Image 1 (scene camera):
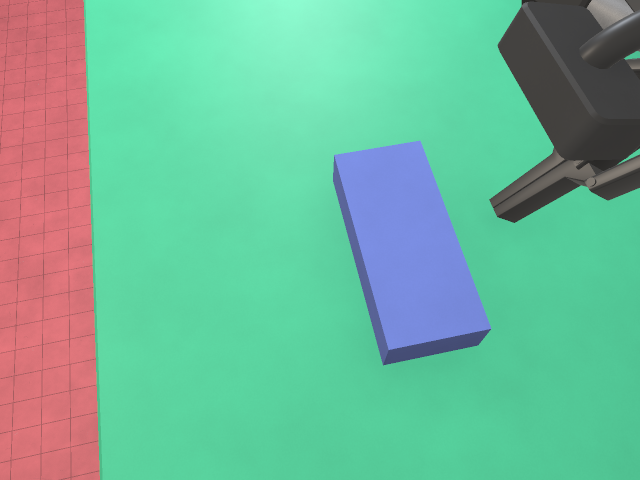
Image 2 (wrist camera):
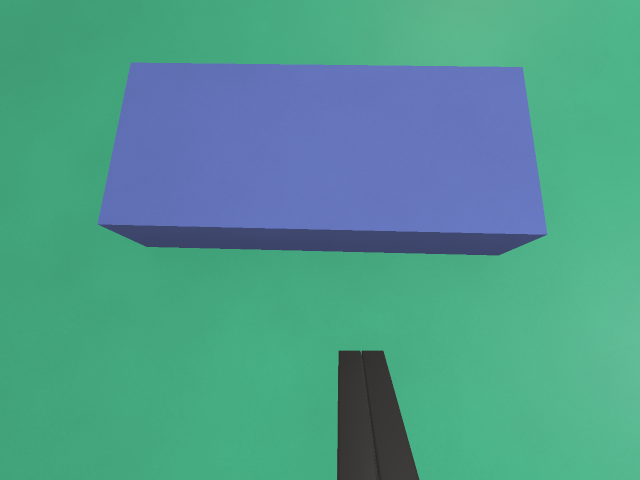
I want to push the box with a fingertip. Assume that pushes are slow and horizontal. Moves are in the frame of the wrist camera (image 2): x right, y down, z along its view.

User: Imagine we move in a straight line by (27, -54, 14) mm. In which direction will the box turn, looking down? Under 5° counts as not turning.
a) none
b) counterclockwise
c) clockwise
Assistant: b

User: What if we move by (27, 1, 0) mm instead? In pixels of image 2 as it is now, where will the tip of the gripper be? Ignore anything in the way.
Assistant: (450, 379)

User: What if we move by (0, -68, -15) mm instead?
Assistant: (366, 133)

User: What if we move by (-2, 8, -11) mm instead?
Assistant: (355, 423)

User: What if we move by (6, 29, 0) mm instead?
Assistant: (379, 475)

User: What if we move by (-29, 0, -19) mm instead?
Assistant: (250, 409)

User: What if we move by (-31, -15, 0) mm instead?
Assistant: (254, 326)
